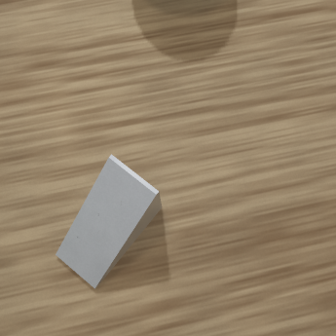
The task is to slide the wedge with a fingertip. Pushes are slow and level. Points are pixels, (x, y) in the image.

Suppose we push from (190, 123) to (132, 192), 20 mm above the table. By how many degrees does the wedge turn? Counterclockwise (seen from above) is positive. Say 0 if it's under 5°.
0
